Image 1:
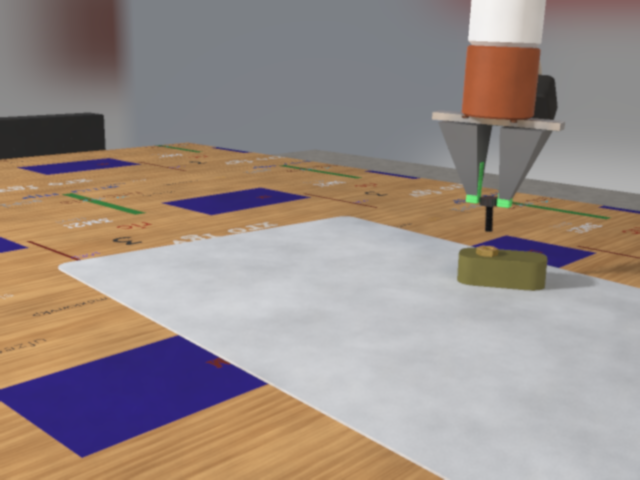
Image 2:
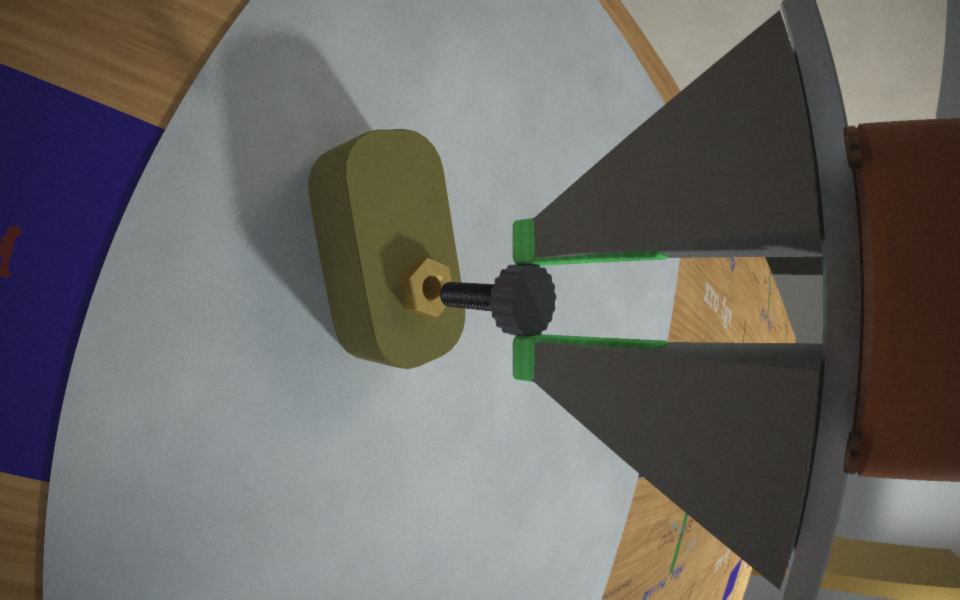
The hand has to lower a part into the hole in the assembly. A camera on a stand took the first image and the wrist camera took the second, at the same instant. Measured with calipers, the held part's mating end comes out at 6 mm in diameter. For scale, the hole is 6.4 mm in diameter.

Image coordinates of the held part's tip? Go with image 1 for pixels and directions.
(488,231)

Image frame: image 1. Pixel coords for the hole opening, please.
(487,248)

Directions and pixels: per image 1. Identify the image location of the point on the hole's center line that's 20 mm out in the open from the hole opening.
(489,221)

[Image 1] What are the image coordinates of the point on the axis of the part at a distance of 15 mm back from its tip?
(489,211)

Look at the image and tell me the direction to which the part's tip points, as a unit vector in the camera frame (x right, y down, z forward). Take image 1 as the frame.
[0.01, 0.98, 0.22]

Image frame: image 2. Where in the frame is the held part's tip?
(448,294)

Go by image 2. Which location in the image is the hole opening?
(433,287)

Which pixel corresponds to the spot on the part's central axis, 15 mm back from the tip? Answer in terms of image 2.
(497,298)

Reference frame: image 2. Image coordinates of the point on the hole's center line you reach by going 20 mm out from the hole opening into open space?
(491,288)

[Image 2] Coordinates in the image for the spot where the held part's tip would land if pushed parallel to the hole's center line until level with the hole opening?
(418,293)

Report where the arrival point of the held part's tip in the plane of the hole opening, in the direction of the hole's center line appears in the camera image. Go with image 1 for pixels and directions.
(487,246)

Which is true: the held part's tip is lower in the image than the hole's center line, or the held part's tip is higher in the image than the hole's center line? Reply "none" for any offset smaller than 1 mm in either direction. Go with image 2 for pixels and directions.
lower

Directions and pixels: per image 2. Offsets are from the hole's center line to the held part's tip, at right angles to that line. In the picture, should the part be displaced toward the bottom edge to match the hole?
No

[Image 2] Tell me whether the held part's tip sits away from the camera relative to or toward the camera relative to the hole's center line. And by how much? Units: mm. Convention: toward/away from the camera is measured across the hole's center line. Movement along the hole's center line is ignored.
5 mm toward

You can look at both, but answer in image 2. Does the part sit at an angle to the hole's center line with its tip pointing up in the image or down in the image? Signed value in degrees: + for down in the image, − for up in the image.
-2

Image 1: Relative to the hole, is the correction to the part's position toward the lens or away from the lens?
Toward the lens

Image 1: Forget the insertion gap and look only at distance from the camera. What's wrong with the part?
Too far from the camera.
